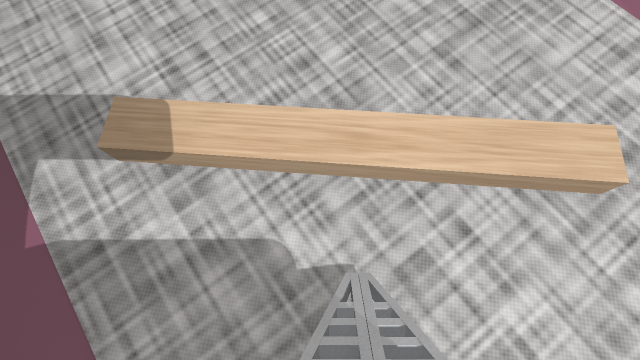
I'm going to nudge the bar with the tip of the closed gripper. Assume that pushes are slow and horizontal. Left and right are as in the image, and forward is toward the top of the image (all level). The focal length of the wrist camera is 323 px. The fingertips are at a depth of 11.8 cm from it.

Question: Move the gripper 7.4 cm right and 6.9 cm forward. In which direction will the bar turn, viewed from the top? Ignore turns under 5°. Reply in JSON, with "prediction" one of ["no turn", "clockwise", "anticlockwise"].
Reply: {"prediction": "anticlockwise"}
